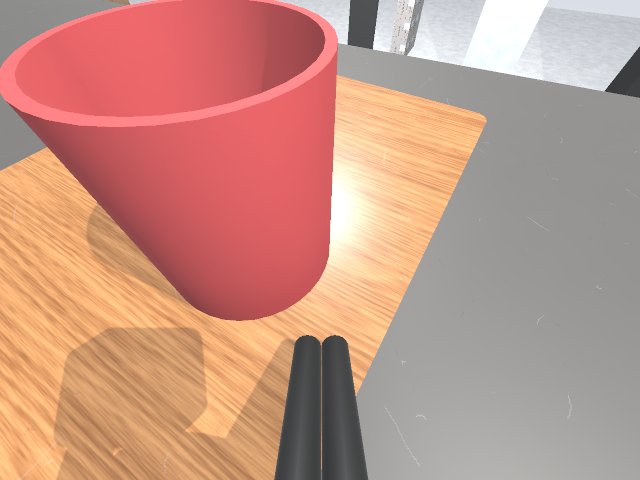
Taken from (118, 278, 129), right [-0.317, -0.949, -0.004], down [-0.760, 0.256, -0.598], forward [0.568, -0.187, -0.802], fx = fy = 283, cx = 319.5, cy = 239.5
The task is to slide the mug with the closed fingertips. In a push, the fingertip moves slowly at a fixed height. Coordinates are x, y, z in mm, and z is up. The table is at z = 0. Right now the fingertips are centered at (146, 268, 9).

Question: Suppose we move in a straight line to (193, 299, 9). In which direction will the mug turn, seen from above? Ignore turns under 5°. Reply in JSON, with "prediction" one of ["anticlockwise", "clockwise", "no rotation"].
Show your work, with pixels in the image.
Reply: The push goes from (321, 357) to (228, 281).
In the image, it goes mostly left.
The center of mass is at (236, 181). Projected to the push's height, it's at (250, 227).
The push's line passes below the center of mass.
Pushing left, below the center of mass, turns it clockwise.
Answer: {"prediction": "clockwise"}
